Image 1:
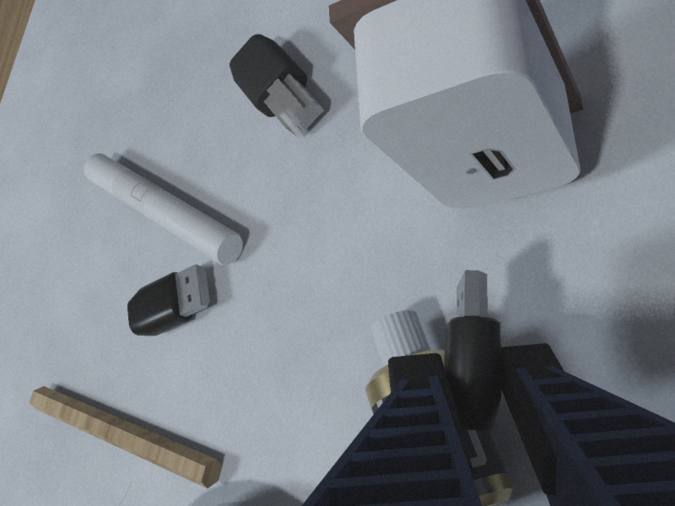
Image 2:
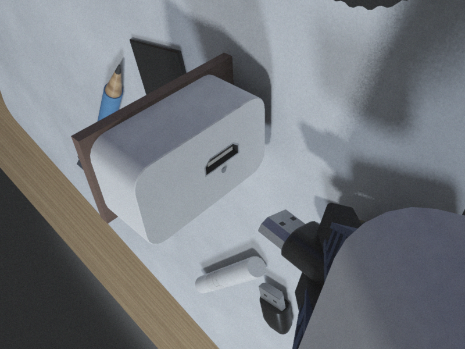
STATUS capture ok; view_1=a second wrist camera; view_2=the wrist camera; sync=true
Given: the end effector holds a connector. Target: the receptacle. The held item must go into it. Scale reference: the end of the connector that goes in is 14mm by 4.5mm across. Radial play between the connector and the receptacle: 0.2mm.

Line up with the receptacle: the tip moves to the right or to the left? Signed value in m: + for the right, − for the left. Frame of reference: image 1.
0.0075
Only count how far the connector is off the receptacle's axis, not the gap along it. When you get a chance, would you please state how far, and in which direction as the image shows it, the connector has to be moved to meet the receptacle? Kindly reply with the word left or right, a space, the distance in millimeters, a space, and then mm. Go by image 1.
right 7.5 mm
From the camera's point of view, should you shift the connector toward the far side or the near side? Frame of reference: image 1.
The far side
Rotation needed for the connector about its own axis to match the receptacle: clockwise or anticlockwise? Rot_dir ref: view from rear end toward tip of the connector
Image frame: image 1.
Anticlockwise
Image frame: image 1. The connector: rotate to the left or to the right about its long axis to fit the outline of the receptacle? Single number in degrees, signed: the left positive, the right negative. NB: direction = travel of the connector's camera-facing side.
27
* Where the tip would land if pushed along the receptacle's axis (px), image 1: (458, 164)
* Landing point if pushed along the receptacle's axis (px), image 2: (214, 179)
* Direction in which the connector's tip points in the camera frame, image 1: [0.06, -0.96, 0.27]
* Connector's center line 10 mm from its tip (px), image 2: (300, 239)
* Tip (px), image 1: (471, 278)
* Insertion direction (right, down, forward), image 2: [-0.71, -0.45, 0.53]
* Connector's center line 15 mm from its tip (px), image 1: (471, 354)
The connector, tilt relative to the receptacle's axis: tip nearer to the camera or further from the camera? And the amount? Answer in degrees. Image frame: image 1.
2° nearer
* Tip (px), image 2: (273, 218)
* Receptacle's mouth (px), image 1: (494, 163)
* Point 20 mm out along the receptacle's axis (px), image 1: (507, 253)
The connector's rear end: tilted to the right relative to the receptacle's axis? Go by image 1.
No
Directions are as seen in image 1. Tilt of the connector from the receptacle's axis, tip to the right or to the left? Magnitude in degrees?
7° right
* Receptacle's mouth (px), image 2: (222, 157)
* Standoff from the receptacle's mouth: 0.0251 m
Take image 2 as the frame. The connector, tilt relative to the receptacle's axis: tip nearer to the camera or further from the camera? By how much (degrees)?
6° nearer
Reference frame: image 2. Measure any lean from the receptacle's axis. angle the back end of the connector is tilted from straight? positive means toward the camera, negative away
-6°
